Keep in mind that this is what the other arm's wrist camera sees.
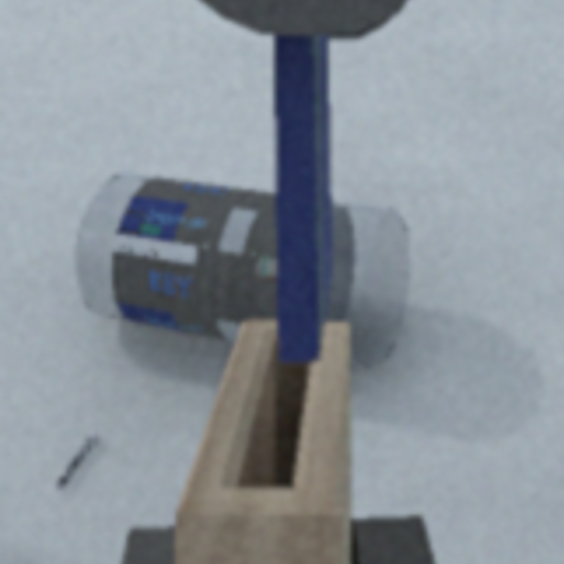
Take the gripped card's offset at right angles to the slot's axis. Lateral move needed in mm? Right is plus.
-1.8 mm

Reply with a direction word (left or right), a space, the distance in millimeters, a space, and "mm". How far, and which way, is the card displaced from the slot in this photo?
right 1.8 mm

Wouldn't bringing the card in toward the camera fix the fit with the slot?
No

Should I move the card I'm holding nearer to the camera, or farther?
I should move it farther.

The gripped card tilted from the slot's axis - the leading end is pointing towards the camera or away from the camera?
Towards

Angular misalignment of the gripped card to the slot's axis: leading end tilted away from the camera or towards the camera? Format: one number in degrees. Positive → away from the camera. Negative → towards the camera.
-3
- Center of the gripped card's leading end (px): [310, 309]
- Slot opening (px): [281, 392]
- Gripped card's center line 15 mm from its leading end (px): [306, 60]
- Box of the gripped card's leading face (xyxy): [278, 270, 333, 364]
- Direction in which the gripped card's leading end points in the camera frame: [0.02, 1.00, -0.06]

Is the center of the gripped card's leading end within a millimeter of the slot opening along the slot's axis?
No
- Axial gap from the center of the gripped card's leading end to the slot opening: 0.0054 m
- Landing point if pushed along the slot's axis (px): [311, 398]
